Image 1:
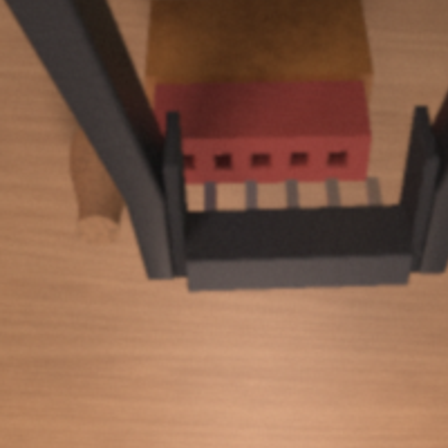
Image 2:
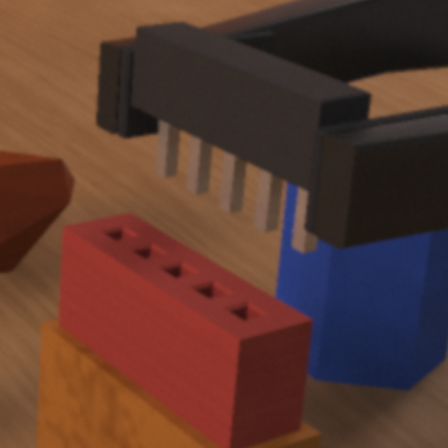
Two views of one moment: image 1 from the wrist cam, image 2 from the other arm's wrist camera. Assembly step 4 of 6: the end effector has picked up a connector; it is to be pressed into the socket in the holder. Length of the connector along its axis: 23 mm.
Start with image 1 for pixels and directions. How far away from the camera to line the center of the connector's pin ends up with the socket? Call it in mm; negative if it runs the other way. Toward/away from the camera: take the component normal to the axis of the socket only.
4.1
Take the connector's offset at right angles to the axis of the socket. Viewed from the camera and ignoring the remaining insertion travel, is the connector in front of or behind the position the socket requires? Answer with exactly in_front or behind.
in_front
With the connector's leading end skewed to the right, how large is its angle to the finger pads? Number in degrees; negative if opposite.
-1
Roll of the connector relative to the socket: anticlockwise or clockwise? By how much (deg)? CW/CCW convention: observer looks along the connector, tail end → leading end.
0°
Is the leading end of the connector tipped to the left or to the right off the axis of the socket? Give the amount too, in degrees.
1° left
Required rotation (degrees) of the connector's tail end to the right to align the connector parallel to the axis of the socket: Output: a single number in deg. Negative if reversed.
-1
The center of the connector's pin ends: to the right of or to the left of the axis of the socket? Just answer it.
right
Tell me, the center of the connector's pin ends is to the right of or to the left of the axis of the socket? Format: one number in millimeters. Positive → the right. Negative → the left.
5.8
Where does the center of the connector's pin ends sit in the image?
(291, 183)
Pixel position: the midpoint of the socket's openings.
(261, 161)
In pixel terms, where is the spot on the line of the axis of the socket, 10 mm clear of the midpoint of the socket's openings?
(262, 195)
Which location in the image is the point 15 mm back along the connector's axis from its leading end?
(295, 240)
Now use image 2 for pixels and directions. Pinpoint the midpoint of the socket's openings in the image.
(178, 269)
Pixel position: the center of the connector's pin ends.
(230, 209)
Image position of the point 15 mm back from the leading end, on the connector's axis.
(240, 111)
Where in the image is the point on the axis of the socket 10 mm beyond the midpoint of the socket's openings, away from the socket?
(183, 207)
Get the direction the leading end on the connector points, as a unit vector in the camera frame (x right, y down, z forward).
[-0.06, 0.94, 0.33]
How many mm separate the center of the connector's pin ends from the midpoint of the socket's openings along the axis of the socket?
11.0 mm
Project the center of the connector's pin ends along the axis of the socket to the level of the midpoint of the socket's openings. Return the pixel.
(224, 277)
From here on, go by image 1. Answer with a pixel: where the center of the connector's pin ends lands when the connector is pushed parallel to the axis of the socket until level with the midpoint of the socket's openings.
(288, 145)
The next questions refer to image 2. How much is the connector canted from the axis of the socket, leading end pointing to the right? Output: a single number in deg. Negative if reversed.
0
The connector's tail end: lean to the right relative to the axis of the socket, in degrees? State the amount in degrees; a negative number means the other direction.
0
